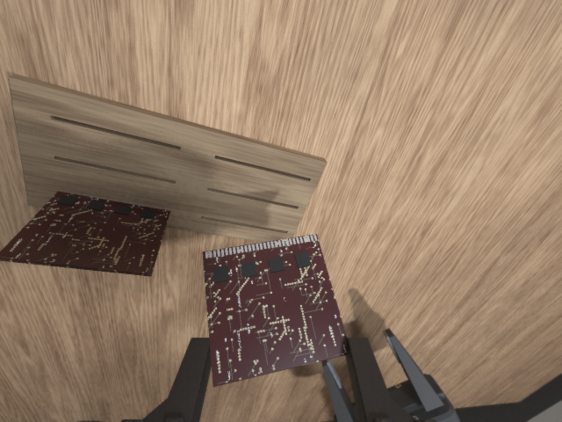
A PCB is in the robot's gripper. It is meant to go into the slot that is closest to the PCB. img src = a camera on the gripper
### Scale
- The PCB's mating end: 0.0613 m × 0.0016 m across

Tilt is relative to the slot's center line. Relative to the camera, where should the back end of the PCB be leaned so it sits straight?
Toward the camera
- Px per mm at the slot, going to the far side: 1.3
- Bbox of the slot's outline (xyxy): [208, 188, 297, 208]
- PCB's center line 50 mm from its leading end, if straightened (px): [274, 327]
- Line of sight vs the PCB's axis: 68°
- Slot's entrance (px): [255, 199]
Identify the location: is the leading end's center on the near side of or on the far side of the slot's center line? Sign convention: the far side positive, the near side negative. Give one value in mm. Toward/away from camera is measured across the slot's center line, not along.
0
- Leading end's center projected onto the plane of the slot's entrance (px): [255, 199]
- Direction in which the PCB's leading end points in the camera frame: [-0.20, -0.86, 0.47]
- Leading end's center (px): [261, 242]
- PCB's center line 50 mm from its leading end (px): [280, 344]
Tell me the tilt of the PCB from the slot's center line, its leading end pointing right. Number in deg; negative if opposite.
-2
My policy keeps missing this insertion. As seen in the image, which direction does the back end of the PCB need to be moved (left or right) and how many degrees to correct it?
Left, 2 degrees
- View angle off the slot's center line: 33°
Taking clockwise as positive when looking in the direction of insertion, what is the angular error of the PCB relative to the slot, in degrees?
-19°
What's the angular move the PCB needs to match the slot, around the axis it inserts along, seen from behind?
19 degrees clockwise
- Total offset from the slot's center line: 0 mm
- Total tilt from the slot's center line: 26°
